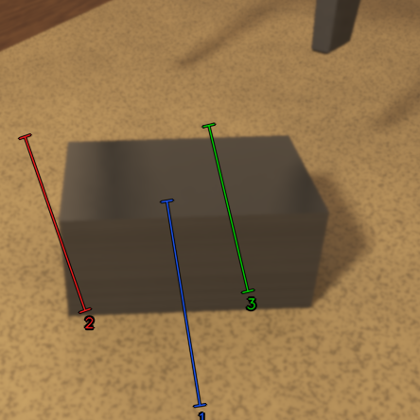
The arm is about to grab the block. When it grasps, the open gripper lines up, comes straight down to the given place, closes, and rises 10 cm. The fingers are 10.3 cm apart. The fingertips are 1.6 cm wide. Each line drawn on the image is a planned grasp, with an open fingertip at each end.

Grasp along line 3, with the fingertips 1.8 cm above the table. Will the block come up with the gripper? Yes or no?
Yes
